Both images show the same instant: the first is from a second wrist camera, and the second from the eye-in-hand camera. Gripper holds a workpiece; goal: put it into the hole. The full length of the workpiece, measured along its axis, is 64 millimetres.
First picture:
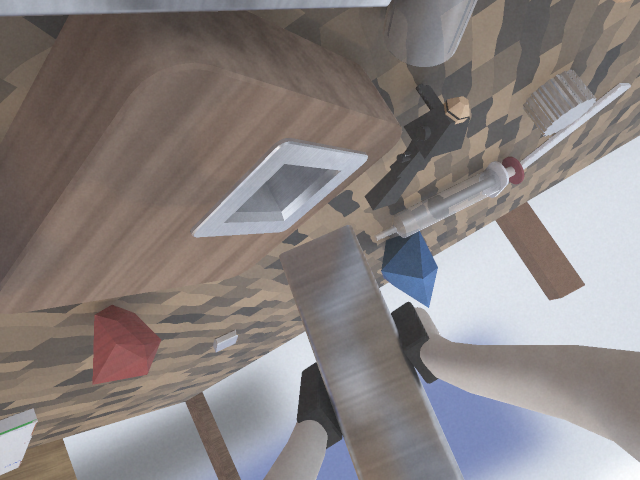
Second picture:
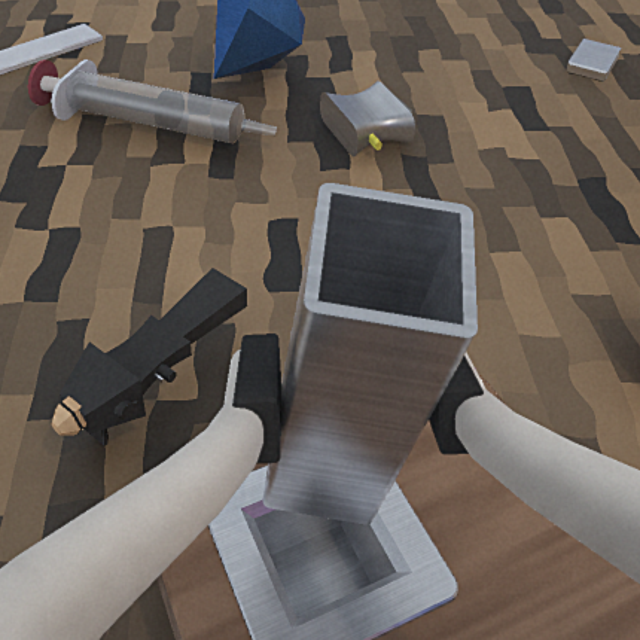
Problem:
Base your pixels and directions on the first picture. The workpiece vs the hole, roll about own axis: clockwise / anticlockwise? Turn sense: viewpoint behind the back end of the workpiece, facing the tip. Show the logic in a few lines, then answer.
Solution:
Across its tip, its midline runs from (288, 268) to (356, 238)
Matched to the hole, that would run from (298, 272) to (348, 233)
So it's rolled about 31° clockwise
So: clockwise

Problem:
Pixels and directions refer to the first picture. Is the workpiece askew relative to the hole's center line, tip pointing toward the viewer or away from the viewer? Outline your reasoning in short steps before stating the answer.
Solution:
If it were straight, the workpiece would be seen about 76° from end-on
It's seen about 66° from end-on
Its back end leans 76 - 66 = 10° toward the viewer, so its tip points away from the viewer
So: away

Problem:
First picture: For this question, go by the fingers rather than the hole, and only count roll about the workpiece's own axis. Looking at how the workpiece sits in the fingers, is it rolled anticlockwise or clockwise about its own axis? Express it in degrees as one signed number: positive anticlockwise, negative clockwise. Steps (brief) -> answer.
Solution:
Across its tip, its midline runs from (288, 268) to (356, 238)
Square in the fingers, that would run from (290, 270) to (355, 236)
So it's rolled about 9° clockwise
So: -9

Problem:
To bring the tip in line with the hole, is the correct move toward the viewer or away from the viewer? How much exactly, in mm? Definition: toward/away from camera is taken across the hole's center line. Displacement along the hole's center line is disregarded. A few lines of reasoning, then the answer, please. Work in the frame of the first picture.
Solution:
The first picture: tip at (322, 253), hole at (284, 196)
The second picture: tip at (323, 461), hole at (323, 539)
Let g be the gap along the axis, d the offset away from the first picture's camera, and s the offset to the right in the first picture
s ≈ 1.5 mm
In the first picture it looks 18.3 mm out along the axis: 0.92 g + 0.38 d = 18.3
In the second picture it looks 13.1 mm out along the axis: 0.46 g + 0.89 d + 0.03 s = 13.1
Solving: g = 17.6 mm, d = 5.6 mm
So: 5.6 mm toward

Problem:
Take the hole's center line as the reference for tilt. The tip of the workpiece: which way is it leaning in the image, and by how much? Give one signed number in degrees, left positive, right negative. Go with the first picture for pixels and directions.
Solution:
-6°
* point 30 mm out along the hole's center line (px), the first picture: (338, 294)
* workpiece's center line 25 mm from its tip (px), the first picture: (356, 339)
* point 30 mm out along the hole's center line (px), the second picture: (331, 449)
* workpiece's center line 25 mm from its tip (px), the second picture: (343, 400)
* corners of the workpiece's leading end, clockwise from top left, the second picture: (277, 402), (379, 419), (373, 526), (261, 506)
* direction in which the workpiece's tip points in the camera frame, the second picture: [-0.09, 0.65, 0.75]
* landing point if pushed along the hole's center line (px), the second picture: (319, 511)
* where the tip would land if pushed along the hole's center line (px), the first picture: (292, 200)

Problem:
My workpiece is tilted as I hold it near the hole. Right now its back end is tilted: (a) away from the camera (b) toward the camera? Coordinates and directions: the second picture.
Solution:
b

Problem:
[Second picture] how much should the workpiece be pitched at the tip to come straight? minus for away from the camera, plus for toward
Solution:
+10°
